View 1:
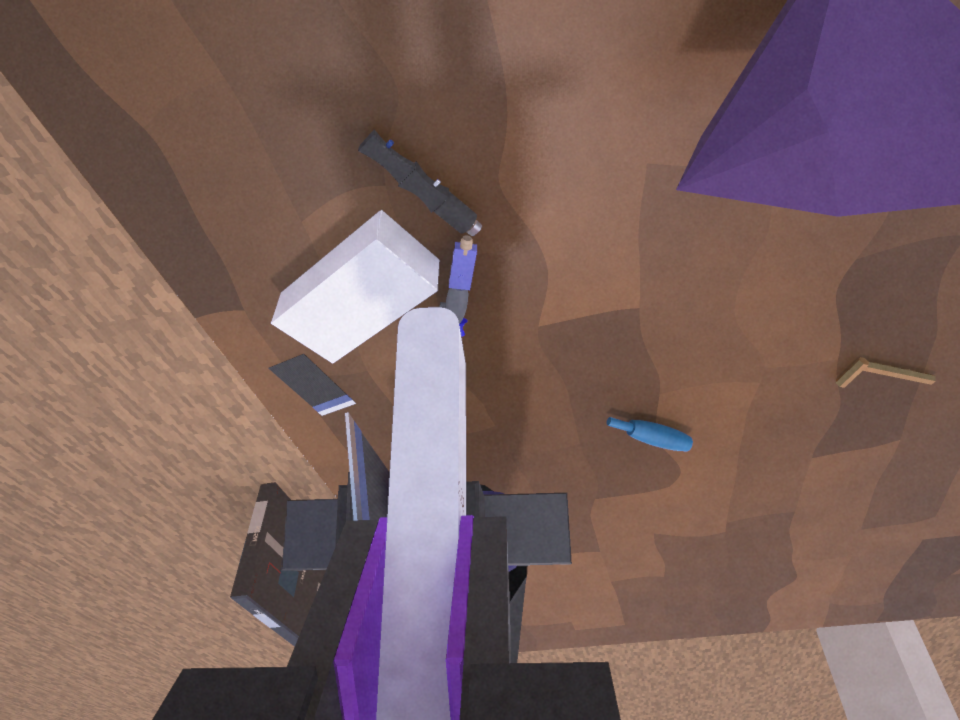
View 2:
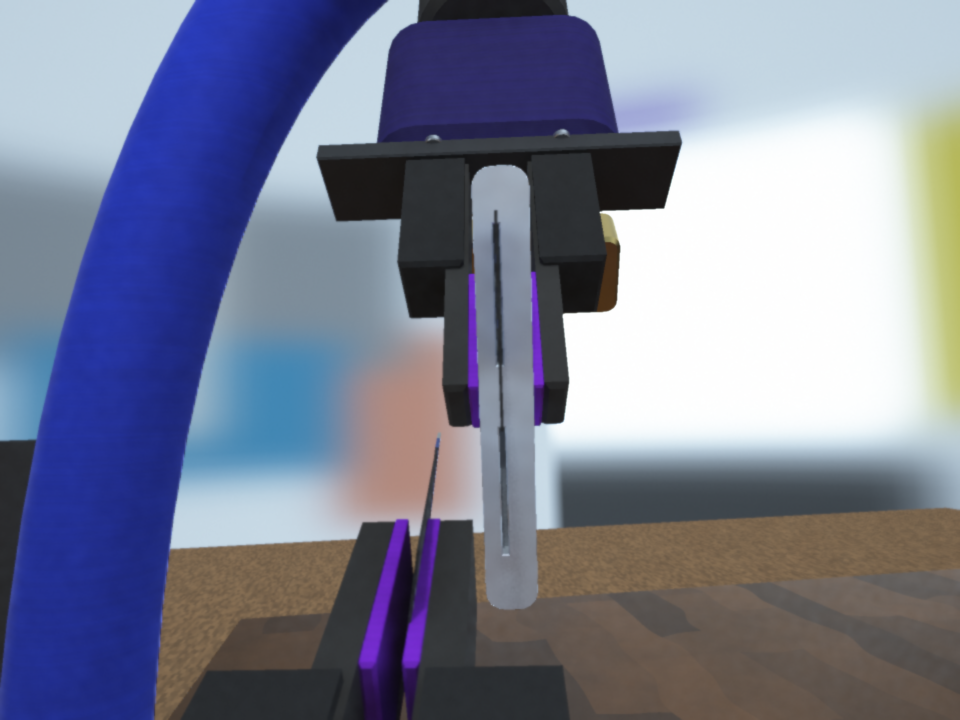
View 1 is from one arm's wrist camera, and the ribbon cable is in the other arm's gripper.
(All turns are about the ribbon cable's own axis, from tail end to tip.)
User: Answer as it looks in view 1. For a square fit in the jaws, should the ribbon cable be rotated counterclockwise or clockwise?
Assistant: Clockwise
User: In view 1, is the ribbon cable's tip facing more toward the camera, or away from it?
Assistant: Toward
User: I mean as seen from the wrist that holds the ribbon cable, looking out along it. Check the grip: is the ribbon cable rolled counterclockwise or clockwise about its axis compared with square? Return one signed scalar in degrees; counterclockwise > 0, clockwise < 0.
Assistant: -9
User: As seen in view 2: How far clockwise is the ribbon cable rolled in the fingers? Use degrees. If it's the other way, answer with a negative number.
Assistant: 9
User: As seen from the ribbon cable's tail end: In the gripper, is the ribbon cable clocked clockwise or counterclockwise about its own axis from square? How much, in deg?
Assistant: 9° clockwise
